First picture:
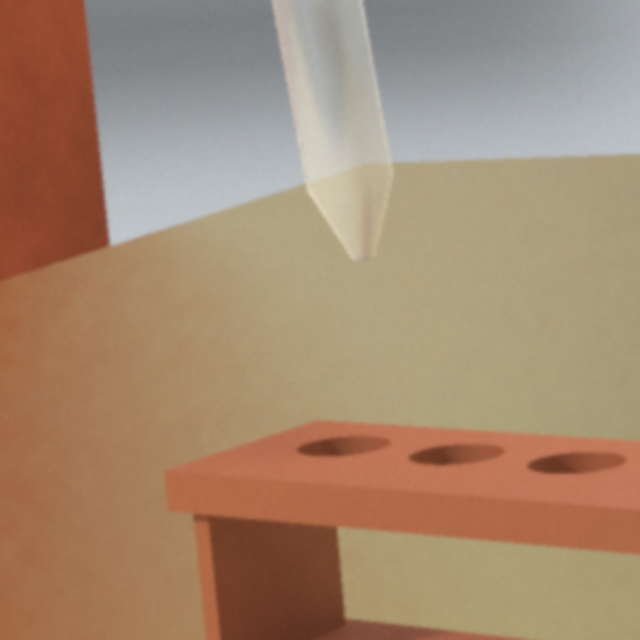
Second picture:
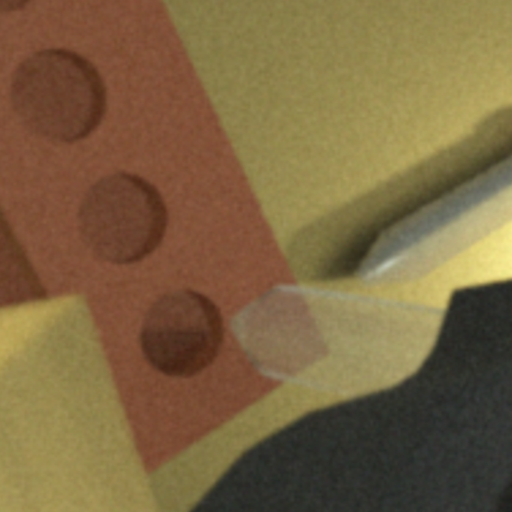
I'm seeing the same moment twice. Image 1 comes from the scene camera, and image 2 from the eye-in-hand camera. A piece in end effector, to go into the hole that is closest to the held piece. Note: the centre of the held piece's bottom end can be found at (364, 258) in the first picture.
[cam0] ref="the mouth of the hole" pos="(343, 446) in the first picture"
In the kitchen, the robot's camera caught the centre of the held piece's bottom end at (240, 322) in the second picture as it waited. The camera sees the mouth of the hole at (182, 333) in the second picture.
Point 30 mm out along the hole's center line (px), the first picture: (327, 260)
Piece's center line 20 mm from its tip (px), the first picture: (341, 132)
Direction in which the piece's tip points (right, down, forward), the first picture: [0.16, 0.96, 0.21]
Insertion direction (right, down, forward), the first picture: [0.07, 0.97, 0.23]
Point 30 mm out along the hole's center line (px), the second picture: (267, 345)
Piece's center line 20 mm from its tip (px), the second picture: (317, 338)
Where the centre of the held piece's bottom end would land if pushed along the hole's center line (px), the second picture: (156, 312)
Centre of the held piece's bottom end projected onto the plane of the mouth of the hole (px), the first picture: (379, 445)

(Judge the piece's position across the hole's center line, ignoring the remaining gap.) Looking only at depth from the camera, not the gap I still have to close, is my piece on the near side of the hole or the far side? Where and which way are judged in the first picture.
It's on the near side.

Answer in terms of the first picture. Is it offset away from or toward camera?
Toward

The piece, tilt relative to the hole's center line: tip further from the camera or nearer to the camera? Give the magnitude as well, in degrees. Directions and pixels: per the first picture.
1 degree nearer

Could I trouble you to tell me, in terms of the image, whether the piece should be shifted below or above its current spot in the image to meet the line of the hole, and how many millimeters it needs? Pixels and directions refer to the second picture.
Below, 2.9 mm

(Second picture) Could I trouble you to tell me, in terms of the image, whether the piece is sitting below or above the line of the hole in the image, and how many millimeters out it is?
Above, 2.9 mm
